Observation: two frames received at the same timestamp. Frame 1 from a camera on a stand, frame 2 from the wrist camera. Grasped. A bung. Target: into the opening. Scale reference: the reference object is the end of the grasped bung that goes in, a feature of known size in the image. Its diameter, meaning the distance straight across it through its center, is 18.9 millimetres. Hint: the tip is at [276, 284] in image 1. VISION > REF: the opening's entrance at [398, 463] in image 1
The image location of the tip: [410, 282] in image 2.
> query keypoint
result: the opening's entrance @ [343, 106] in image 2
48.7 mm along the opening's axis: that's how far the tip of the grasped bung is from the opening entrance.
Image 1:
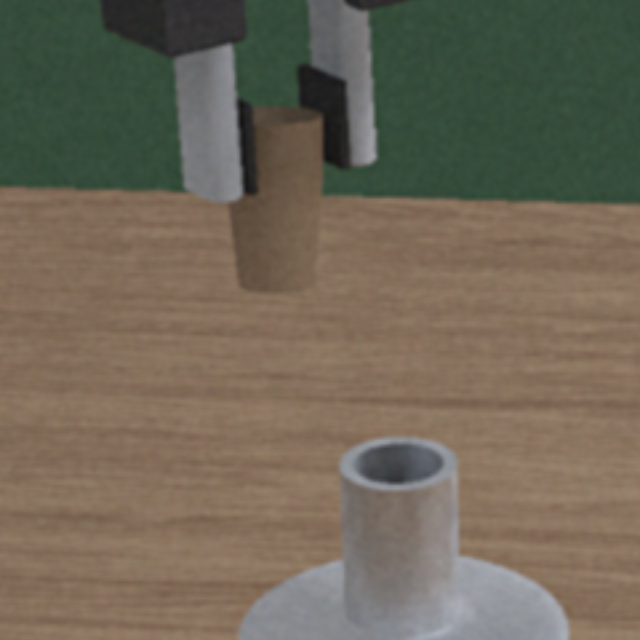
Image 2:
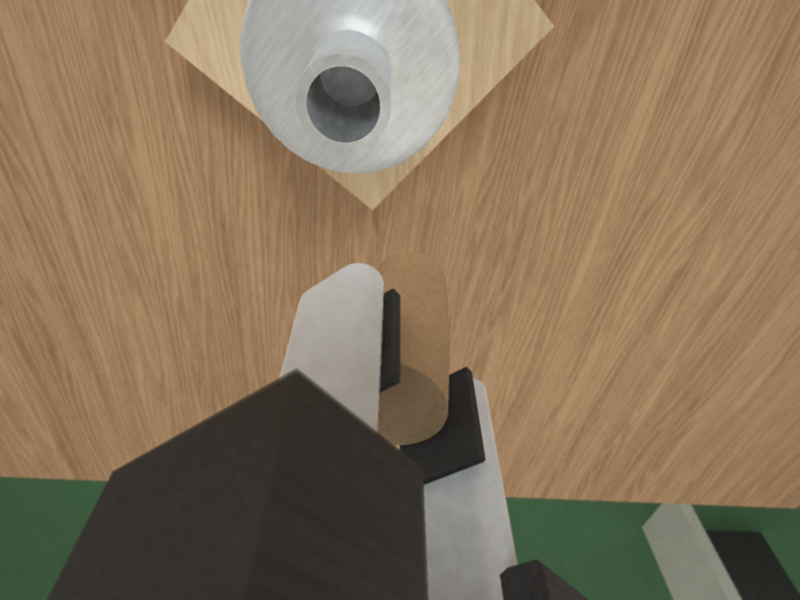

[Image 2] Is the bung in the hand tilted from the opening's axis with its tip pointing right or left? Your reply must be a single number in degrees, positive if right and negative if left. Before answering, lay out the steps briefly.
Tip at [410, 282]
30 mm back along its center line: [389, 385]
If it were straight, that would be at [418, 387]
The difference has a component of 29.5 px left
At about 6.02 px/mm, that's 29.5 / 6.02 = 4.9 mm
Its rear end leans asin(4.9 / 30) = 9° that way, so its tip points right
Answer: 9
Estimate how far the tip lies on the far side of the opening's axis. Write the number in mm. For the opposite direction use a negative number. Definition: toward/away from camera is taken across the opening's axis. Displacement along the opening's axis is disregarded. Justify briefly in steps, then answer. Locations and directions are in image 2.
Image 2: tip at [410, 282], opening at [343, 106]
Image 1: tip at [276, 284], opening at [398, 463]
Let g be the gap along the axis, d the offset away from image 2's camera, and s the offset to the right in image 2
s ≈ 17.5 mm
In image 2 it looks 30.3 mm out along the axis: 0.28 g + 0.93 d - 0.22 s = 30.3
In image 1 it looks 36.7 mm out along the axis: 0.89 g + 0.05 d - 0.45 s = 36.7
Solving: g = 48.8 mm, d = 22.0 mm
Answer: 22.0
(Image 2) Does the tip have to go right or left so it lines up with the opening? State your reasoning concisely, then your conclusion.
Tip at [410, 282], opening at [343, 106]
Gap along the axis ≈ 48.7 mm
Pushed straight in, it lands at [403, 186]
Its miss has a component of 62.5 px right
Scale that way ≈ 3.57 px/mm
Offset = 62.5 / 3.57 = 17.5 mm
Answer: left
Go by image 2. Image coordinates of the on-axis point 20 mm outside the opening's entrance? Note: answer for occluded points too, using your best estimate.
[337, 131]
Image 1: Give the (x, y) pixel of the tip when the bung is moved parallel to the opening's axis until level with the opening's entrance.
[287, 499]
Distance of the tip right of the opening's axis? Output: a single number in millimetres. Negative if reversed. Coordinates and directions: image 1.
-23.7
